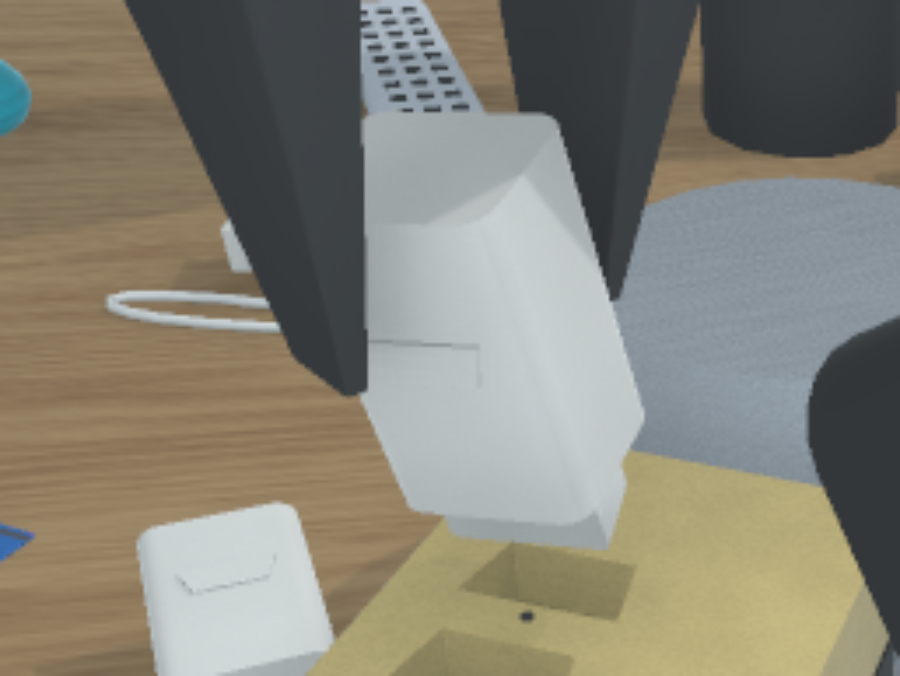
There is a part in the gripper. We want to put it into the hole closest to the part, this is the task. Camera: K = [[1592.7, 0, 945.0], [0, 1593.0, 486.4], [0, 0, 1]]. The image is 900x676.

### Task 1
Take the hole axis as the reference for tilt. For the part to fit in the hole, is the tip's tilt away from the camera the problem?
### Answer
Yes
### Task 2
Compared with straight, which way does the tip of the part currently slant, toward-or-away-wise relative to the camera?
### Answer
Away from the camera
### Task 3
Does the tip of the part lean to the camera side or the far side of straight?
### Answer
It leans to the far side, by 5°.
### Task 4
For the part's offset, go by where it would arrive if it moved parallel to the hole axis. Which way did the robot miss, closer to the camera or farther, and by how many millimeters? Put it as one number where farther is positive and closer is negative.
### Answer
+1.9 mm
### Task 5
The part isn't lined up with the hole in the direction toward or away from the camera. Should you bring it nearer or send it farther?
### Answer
Nearer
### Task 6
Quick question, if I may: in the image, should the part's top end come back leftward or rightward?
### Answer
It should come back 11° rightward.
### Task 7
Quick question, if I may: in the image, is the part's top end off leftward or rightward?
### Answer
It is off 11° leftward.
